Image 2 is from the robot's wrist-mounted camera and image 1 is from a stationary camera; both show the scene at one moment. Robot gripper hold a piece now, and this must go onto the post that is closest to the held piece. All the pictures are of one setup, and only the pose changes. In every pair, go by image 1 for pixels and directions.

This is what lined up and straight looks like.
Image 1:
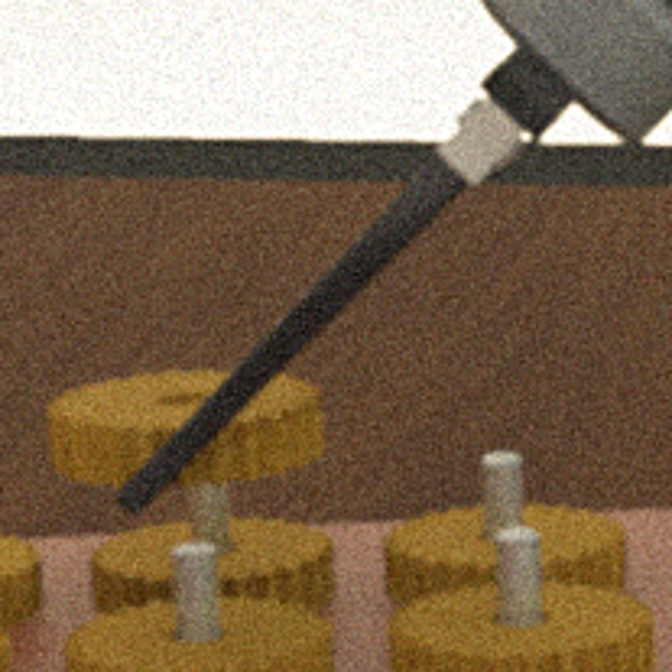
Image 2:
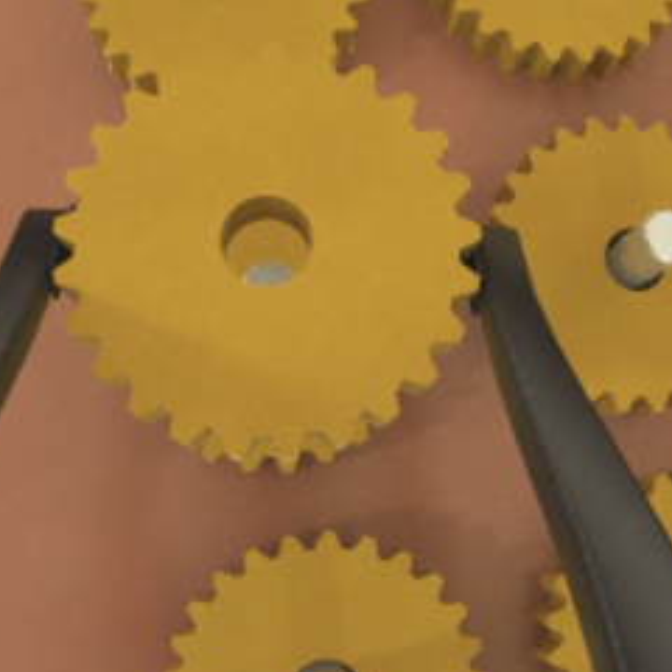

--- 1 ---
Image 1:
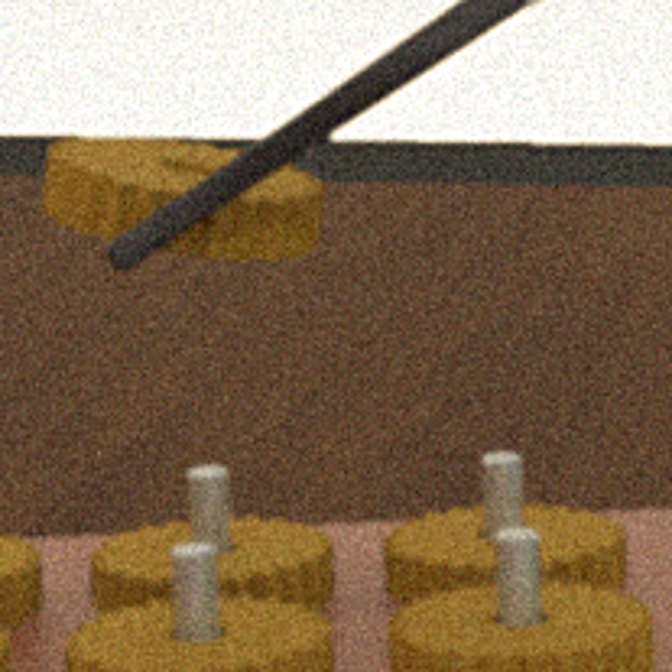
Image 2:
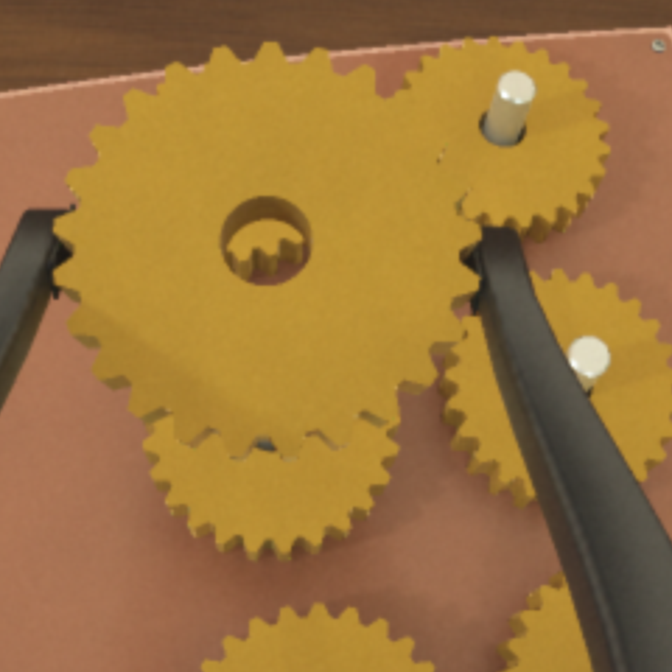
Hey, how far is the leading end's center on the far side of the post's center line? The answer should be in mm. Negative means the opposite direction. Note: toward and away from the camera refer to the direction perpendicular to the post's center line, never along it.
-1.2
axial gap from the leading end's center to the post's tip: 69.5 mm

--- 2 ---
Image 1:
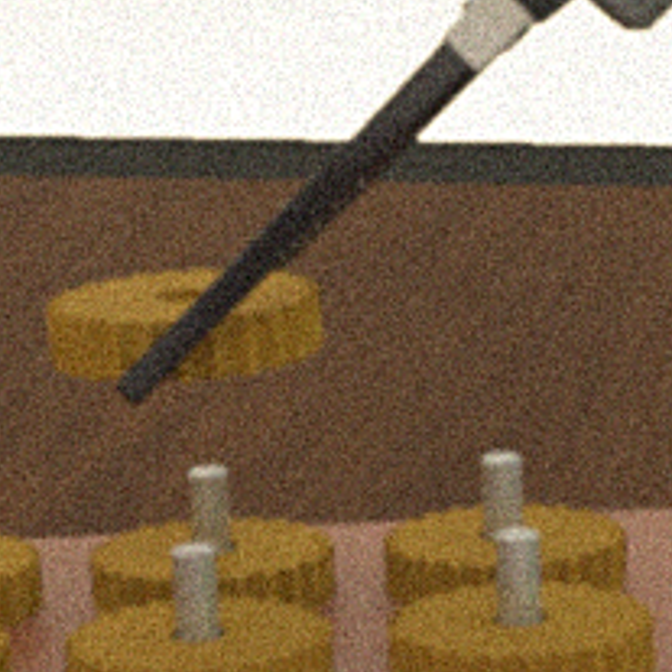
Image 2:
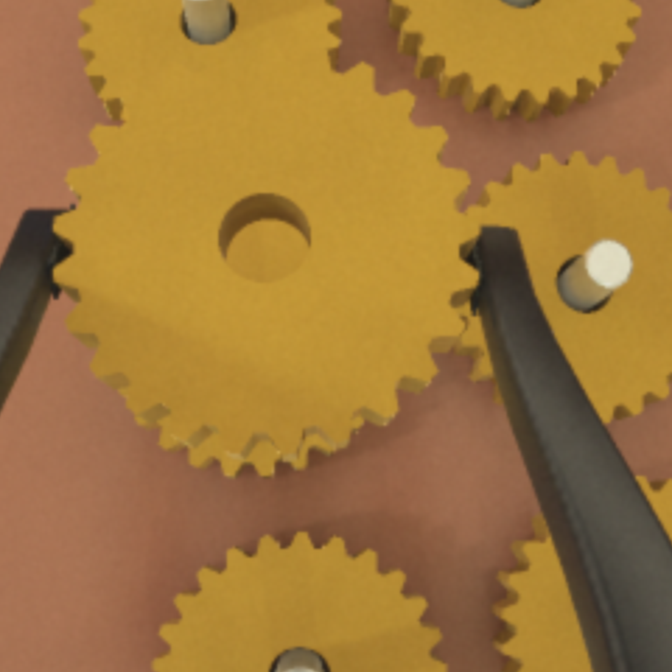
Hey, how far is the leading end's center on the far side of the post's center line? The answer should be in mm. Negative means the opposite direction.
5.1
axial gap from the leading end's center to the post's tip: 41.3 mm

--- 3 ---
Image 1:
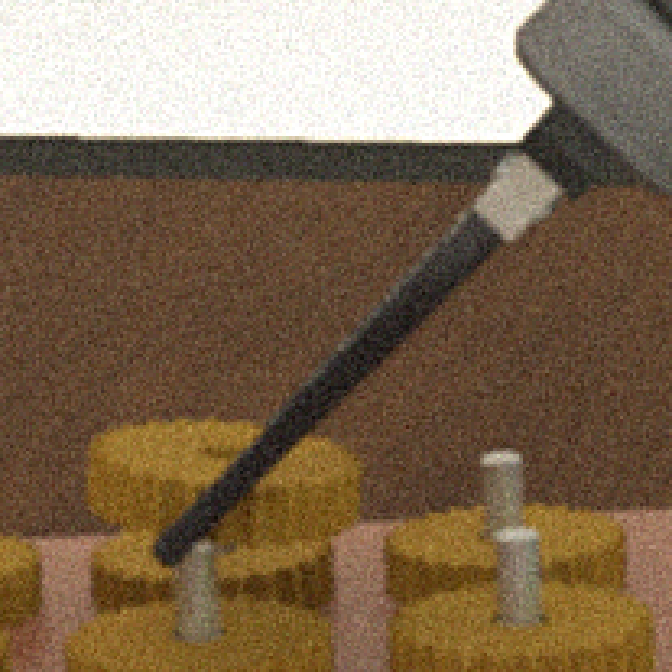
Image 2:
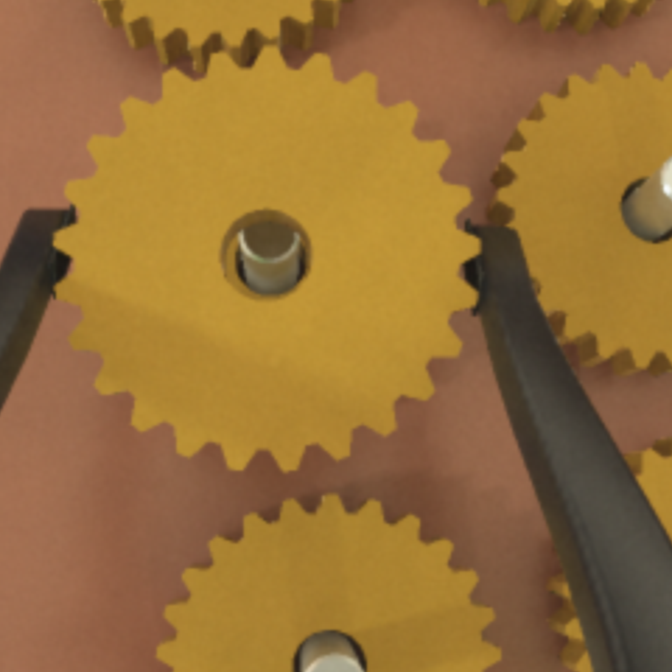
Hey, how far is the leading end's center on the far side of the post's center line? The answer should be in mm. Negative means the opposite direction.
-1.5
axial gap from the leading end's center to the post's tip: 8.5 mm

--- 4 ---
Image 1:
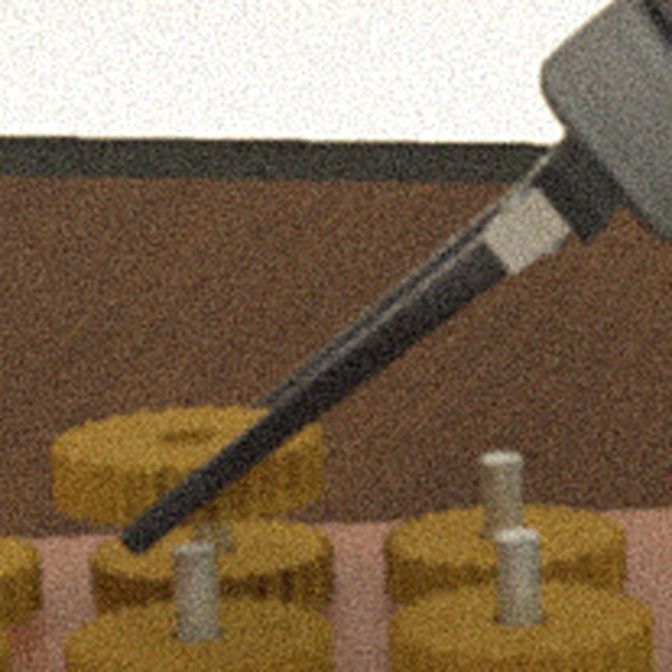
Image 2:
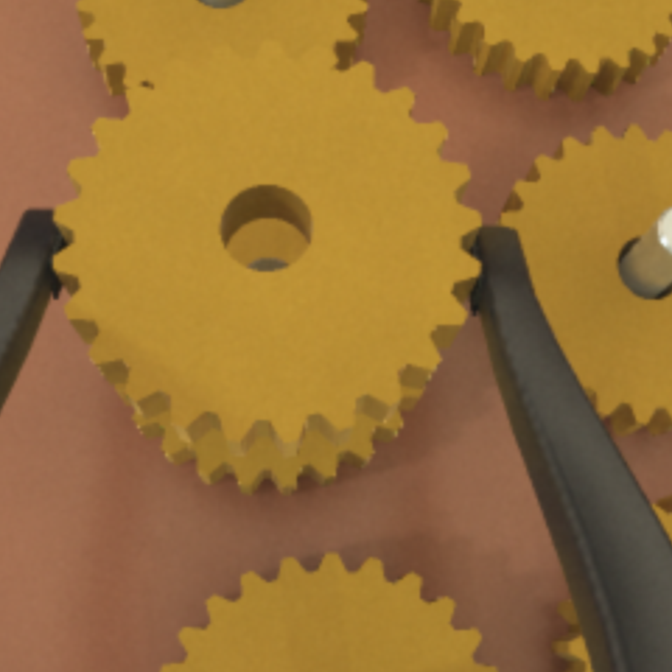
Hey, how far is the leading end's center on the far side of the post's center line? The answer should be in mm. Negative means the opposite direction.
0.0
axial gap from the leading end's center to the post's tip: 12.0 mm

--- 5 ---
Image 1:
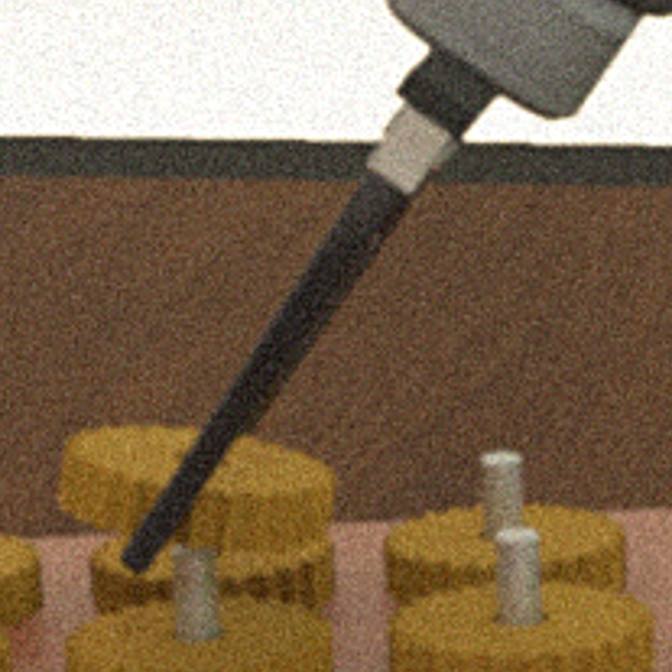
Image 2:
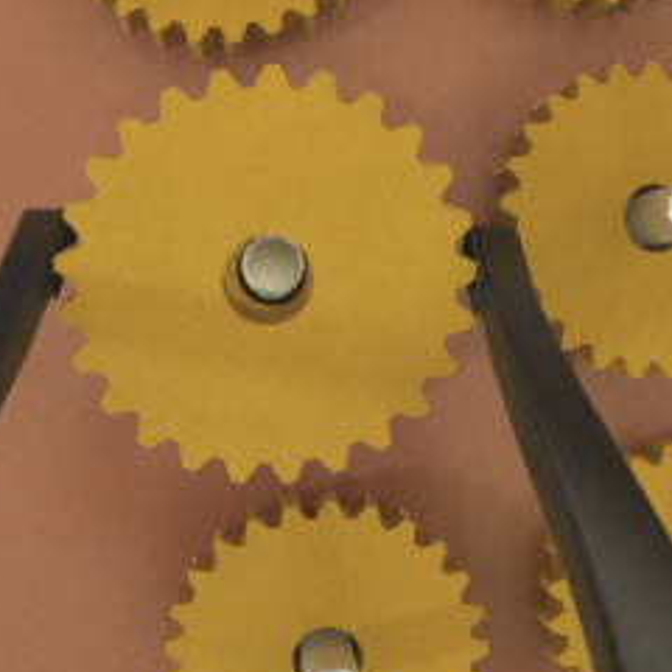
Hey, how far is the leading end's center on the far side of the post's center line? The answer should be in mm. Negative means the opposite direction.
-1.4
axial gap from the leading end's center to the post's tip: 7.5 mm
